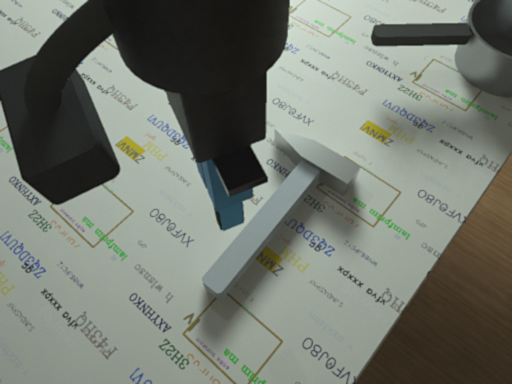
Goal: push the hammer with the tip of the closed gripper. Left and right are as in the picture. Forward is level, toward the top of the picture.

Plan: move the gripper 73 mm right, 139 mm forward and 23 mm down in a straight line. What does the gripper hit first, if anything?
Nothing
